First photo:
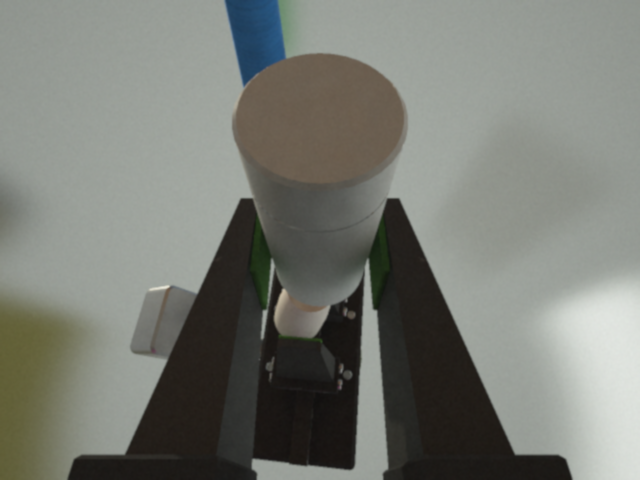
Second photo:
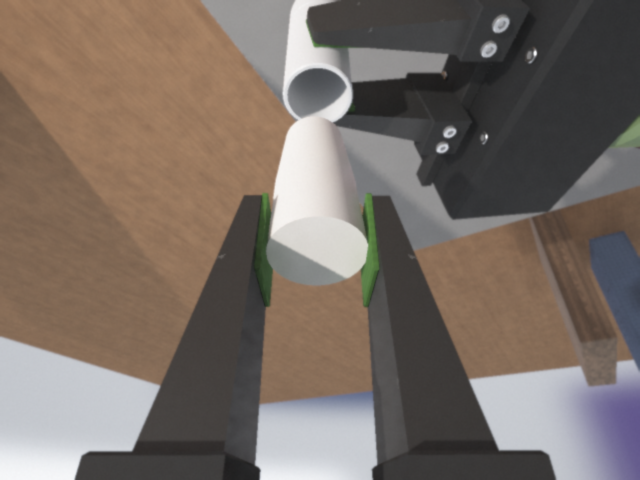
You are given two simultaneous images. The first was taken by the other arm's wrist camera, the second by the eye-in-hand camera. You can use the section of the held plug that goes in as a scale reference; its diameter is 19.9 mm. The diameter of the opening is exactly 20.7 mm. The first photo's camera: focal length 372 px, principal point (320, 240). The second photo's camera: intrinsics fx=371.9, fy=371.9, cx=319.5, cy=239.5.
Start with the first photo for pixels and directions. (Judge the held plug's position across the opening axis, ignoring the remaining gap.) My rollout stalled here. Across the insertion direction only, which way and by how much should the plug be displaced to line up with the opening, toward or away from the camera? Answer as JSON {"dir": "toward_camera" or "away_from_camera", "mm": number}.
{"dir": "toward_camera", "mm": 1}
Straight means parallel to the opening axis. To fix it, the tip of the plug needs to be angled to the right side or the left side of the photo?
It needs to be angled to the left side.
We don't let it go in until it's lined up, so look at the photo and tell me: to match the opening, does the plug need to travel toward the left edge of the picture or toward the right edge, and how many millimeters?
Toward the right edge, 3 mm
